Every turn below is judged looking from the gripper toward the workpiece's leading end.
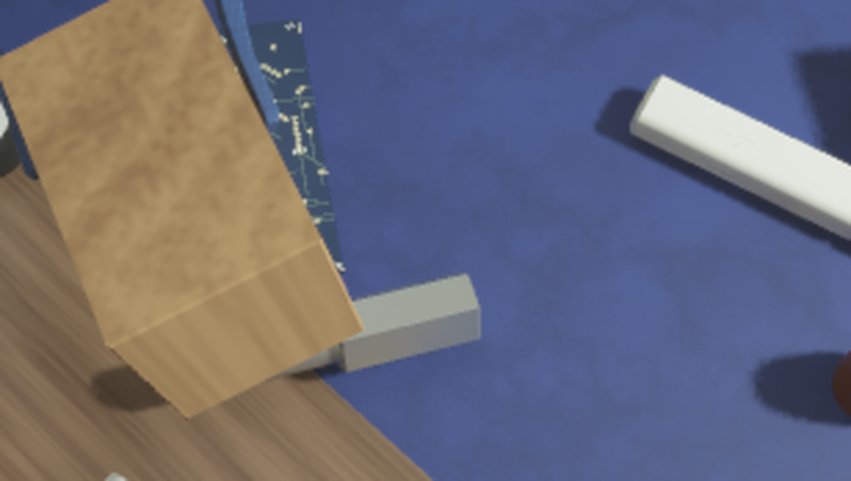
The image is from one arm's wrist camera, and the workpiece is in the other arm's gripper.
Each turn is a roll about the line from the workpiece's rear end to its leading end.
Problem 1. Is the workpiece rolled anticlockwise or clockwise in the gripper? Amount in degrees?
clockwise, 21 degrees
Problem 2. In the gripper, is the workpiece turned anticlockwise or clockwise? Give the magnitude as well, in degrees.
clockwise, 21 degrees
